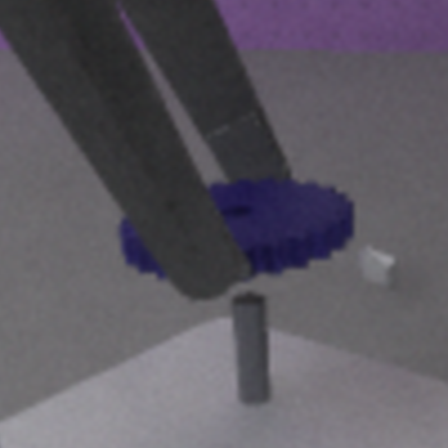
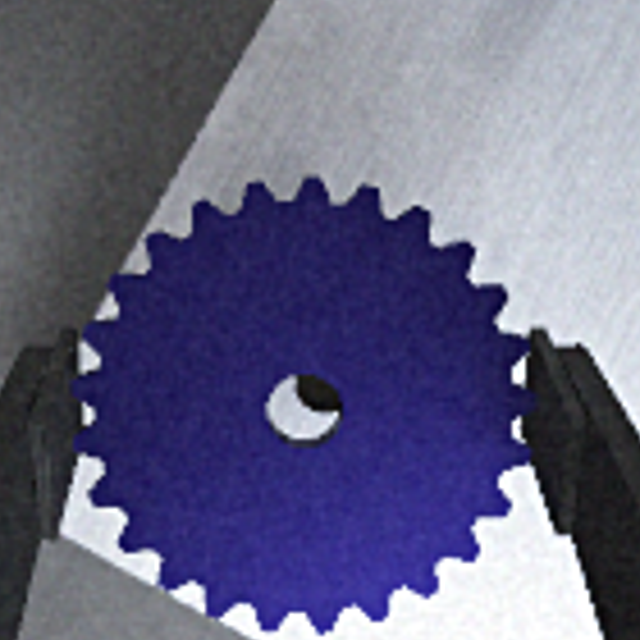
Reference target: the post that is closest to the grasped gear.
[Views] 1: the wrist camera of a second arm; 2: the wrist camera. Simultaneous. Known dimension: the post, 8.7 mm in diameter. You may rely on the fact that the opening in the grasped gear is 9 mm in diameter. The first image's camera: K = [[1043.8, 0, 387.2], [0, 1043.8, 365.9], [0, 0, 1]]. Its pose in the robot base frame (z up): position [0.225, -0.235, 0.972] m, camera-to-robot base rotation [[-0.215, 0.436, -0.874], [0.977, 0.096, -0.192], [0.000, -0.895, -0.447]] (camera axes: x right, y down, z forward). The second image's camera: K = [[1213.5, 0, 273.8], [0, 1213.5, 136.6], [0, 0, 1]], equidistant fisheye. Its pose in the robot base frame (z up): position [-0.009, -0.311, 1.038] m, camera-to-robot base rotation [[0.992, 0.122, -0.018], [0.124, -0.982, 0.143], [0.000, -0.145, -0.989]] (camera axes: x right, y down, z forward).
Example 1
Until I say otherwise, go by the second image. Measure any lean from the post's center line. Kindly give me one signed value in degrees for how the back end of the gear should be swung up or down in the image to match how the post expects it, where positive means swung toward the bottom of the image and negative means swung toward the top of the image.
-4°
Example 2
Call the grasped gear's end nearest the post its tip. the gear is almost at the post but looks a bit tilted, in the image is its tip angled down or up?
its tip is angled up.
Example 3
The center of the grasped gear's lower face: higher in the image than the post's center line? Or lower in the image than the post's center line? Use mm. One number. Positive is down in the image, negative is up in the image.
1.9
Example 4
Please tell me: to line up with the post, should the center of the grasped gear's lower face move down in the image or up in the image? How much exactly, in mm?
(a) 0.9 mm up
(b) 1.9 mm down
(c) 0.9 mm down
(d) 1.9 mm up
d
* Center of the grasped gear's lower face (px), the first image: [240, 240]
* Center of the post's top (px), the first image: [248, 298]
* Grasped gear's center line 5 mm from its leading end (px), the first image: [237, 220]
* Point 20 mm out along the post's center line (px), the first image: [243, 221]
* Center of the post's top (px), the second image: [325, 382]
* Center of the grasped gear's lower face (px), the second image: [303, 403]
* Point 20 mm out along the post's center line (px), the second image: [332, 391]
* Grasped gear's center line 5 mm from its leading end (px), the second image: [304, 409]
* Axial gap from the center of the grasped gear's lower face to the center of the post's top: 14.1 mm
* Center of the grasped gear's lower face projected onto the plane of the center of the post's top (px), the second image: [300, 396]
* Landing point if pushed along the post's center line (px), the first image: [243, 293]
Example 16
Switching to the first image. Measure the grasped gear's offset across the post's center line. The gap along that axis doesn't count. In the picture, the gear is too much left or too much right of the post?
Too much left
